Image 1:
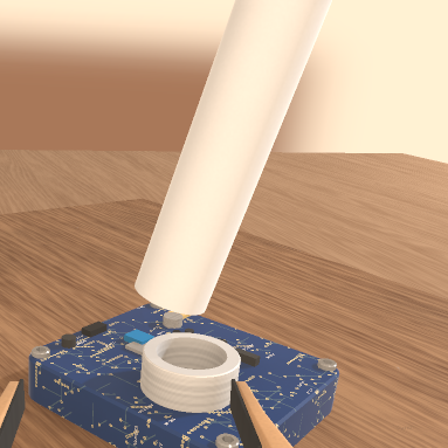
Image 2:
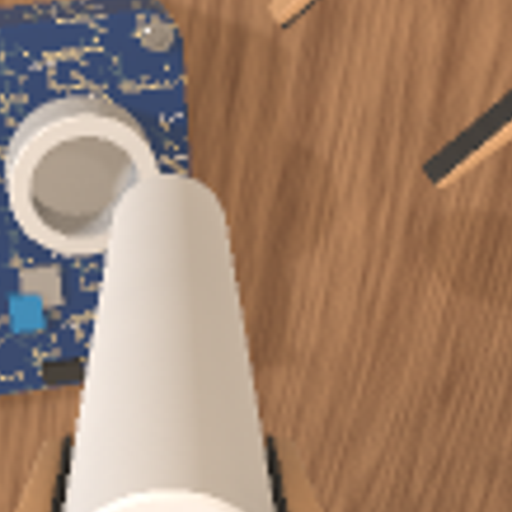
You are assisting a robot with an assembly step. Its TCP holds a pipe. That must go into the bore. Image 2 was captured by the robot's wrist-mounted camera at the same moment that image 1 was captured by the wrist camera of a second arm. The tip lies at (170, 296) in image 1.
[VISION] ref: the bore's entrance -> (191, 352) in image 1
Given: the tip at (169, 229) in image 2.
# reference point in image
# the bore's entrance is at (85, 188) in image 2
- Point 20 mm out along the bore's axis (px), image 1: (197, 295)

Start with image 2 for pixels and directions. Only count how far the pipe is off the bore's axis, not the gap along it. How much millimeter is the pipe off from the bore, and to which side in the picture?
13.0 mm to the right

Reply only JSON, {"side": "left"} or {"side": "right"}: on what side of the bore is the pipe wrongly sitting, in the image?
{"side": "right"}
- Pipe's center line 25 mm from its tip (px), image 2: (169, 266)
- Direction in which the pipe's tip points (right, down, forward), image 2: [0.00, -0.31, 0.95]
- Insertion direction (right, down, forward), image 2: [-0.18, -0.48, 0.86]
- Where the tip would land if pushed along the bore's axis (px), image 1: (164, 365)

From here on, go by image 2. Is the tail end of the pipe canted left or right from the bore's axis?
Left
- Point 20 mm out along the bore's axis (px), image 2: (97, 229)

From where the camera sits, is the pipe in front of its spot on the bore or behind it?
behind

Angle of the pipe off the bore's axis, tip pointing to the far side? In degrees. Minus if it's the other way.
13
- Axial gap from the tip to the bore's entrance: 22.7 mm
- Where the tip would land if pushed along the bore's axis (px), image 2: (149, 183)
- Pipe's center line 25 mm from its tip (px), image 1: (200, 217)
